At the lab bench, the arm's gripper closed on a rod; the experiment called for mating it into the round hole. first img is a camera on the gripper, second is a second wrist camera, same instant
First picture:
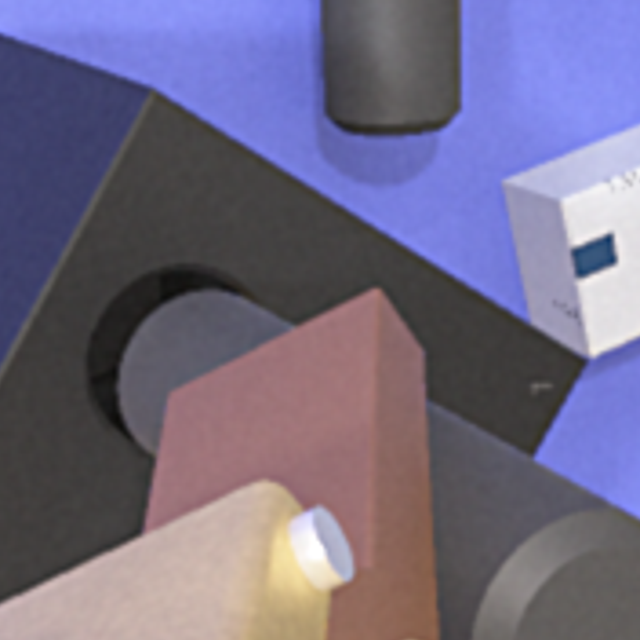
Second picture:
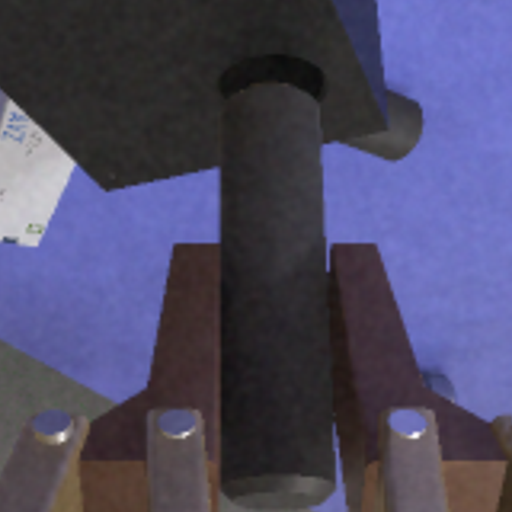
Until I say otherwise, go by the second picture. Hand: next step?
It's lined up and straight, so push it straight in.
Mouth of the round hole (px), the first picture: (180, 363)
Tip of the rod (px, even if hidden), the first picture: (195, 374)
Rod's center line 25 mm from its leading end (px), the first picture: (304, 446)
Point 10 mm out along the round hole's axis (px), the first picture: (218, 388)
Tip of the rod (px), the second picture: (269, 104)
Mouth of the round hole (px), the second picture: (271, 89)
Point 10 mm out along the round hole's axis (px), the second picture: (273, 136)
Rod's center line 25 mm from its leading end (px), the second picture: (272, 228)
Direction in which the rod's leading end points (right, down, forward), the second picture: [0.00, -0.92, 0.40]
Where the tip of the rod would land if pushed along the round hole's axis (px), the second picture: (269, 89)
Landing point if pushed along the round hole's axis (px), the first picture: (183, 366)
